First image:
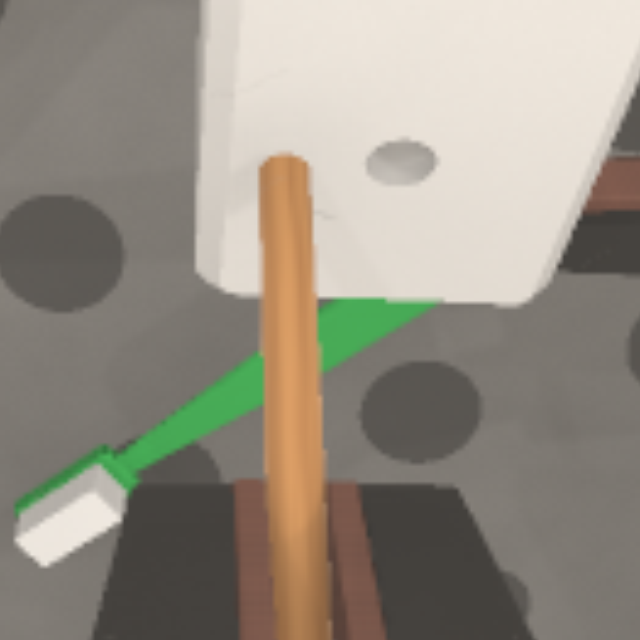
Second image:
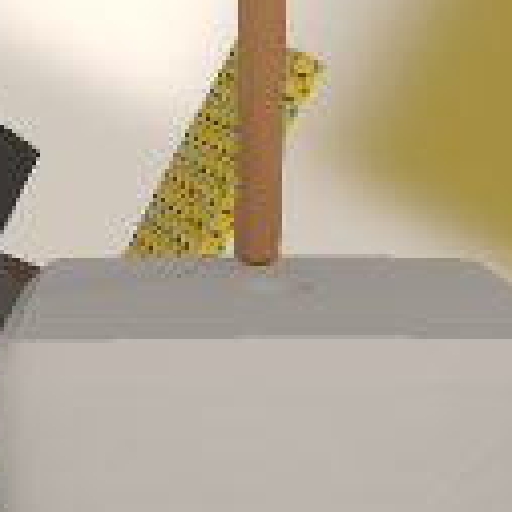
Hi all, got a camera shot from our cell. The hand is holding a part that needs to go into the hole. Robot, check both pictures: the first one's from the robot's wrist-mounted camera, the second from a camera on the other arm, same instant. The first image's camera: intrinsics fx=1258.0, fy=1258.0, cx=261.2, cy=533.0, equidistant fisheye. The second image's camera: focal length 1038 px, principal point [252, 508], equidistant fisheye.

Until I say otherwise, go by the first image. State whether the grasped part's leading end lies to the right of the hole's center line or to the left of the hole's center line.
Left
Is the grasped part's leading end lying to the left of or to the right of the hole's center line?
Left
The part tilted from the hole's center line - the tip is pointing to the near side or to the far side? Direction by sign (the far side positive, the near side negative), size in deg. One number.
0
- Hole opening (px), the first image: [400, 163]
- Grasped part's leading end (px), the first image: [284, 165]
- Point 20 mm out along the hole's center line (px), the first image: [422, 375]
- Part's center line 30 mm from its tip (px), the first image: [295, 505]
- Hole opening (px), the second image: [277, 286]
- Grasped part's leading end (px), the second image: [257, 262]
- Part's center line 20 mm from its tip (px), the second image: [261, 33]
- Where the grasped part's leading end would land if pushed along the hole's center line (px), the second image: [257, 264]
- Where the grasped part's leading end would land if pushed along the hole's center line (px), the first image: [284, 163]
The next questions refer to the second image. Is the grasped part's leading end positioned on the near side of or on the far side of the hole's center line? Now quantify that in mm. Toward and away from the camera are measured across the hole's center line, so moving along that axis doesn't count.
Far side, 9.2 mm
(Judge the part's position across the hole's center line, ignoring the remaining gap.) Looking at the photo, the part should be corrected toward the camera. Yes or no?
Yes
